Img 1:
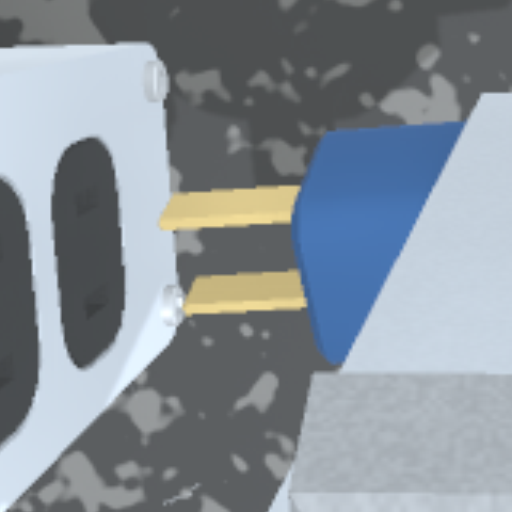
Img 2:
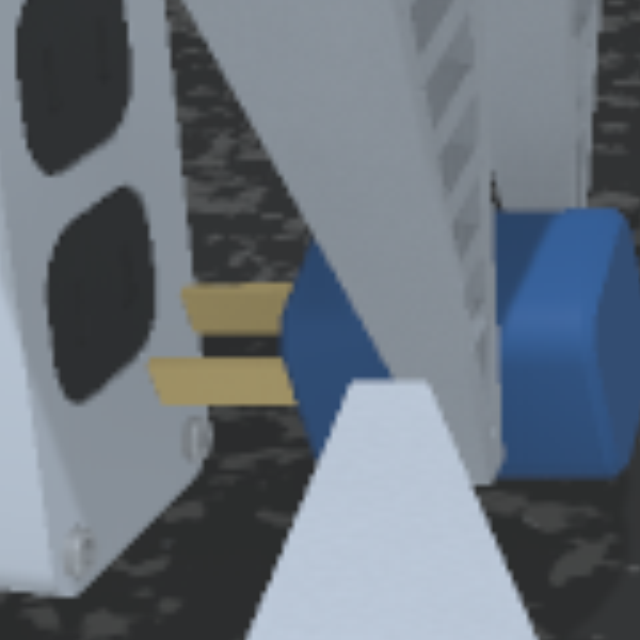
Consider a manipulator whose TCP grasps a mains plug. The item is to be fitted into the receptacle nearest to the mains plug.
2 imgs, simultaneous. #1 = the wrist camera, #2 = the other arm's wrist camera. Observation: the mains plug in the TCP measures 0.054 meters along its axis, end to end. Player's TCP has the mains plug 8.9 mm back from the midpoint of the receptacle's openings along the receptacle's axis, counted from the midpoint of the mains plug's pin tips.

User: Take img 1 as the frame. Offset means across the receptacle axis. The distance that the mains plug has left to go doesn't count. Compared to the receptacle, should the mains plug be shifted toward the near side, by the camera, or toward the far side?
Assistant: Toward the near side, 5 mm.
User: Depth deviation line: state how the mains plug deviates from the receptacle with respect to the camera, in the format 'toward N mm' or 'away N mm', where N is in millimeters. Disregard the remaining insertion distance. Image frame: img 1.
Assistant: away 5 mm
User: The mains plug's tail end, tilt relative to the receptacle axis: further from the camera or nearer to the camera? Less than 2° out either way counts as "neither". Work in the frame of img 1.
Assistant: Nearer
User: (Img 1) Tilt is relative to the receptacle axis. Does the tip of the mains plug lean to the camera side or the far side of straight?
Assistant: It leans to the far side, by 4°.
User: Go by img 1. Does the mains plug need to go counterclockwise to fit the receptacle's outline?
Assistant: No
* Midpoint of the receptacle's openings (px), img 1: (92, 250)
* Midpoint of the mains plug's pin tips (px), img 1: (177, 254)
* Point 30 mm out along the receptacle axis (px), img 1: (334, 245)
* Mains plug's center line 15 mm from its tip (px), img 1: (292, 247)
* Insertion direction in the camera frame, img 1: [-1.00, 0.03, 0.05]
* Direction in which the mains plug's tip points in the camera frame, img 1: [-0.99, 0.07, 0.11]
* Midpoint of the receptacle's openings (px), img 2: (104, 293)
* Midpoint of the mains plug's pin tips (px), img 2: (170, 344)
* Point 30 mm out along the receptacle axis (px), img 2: (340, 310)
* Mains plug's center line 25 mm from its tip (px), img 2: (372, 344)
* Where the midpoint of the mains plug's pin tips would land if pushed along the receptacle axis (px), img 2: (102, 339)
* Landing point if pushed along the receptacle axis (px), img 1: (107, 256)
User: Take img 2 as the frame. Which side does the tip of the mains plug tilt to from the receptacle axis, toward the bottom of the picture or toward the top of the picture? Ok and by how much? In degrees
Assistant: 4° down
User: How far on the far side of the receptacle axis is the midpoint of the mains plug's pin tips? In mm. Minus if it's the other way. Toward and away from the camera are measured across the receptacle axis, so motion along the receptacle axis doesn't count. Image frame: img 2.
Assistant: 0
